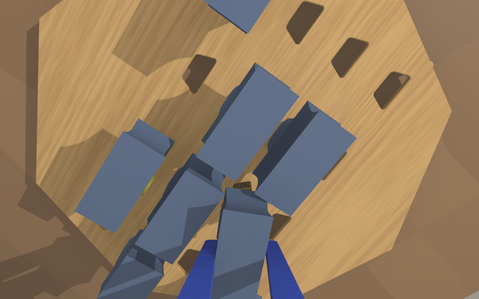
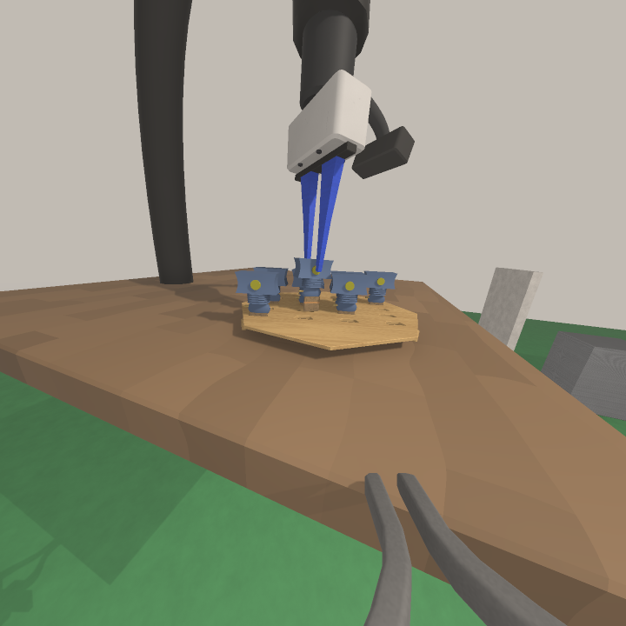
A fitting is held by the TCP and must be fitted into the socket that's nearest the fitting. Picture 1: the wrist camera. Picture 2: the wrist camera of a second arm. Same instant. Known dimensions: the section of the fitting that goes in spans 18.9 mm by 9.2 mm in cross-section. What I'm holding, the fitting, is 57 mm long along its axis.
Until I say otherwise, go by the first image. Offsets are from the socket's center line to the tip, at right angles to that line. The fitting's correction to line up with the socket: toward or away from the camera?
Away

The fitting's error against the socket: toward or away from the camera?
Toward

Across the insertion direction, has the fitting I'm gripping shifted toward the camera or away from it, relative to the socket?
It has shifted toward the camera.

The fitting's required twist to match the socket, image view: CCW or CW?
CW

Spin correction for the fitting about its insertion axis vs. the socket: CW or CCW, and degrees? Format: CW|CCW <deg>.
CW 26

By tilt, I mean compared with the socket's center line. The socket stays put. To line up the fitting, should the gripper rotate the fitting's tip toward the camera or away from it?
Rotate the tip 2° toward the camera.

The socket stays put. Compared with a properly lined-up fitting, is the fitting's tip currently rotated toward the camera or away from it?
The tip is rotated 2° away from the camera.

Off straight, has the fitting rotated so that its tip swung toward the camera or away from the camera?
Away from the camera

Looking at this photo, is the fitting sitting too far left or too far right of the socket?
It's sitting too far right.

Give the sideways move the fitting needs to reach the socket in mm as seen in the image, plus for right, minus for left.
-3 mm
